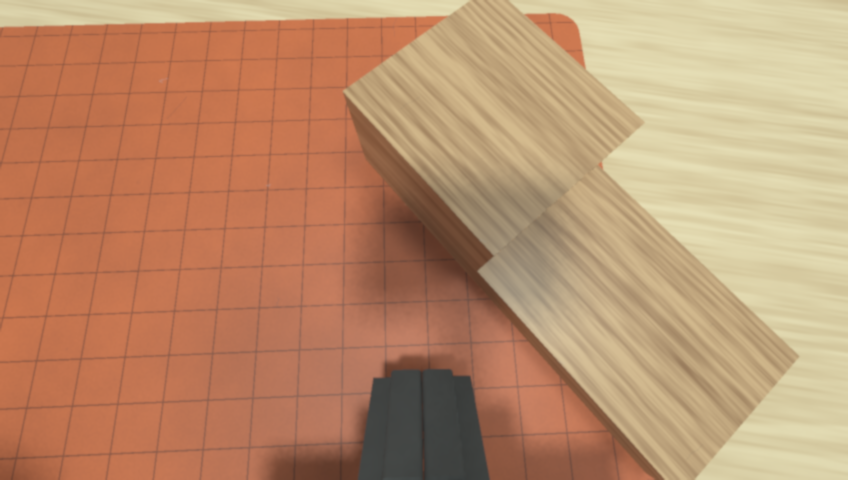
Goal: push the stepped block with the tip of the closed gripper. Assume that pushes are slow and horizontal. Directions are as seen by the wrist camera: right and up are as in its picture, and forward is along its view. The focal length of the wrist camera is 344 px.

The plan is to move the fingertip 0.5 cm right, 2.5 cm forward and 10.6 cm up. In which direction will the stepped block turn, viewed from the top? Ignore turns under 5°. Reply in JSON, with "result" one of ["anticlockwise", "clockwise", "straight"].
{"result": "clockwise"}

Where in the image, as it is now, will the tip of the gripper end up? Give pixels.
(434, 96)

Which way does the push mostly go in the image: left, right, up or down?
up

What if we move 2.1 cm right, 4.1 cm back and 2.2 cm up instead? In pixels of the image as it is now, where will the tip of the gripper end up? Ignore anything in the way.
(526, 372)

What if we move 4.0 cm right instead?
(546, 390)
